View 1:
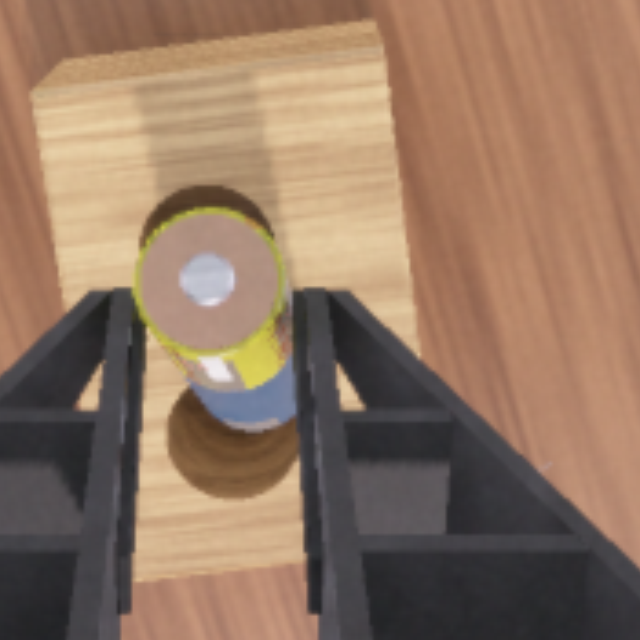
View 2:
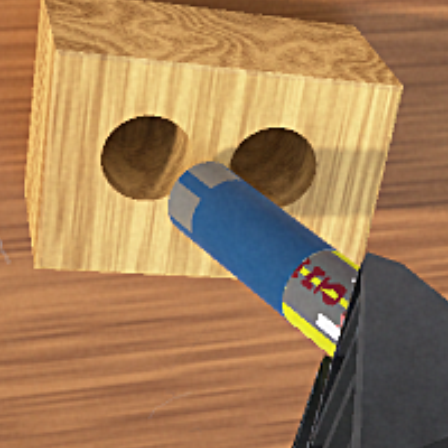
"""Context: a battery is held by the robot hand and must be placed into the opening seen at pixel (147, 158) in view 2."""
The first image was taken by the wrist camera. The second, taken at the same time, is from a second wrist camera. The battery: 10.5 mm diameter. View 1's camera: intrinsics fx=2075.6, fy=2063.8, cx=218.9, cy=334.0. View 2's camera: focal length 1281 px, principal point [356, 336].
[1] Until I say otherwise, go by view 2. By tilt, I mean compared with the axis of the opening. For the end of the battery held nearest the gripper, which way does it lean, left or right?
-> right
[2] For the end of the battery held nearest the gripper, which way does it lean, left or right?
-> right
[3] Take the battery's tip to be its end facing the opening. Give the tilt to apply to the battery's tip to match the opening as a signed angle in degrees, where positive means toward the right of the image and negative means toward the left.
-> +20.9°
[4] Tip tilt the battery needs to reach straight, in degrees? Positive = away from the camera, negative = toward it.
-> +10.6°
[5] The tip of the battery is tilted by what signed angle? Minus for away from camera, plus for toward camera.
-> +10.6°
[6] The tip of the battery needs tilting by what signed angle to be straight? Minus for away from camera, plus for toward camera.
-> -10.6°
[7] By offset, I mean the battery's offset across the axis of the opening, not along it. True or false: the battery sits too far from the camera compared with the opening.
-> True
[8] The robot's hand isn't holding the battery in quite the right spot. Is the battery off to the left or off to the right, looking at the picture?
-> It's off to the right.
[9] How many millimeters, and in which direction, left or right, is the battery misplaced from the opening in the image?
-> 4.8 mm, right
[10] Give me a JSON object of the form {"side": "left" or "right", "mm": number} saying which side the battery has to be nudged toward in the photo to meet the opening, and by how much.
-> {"side": "left", "mm": 4.8}
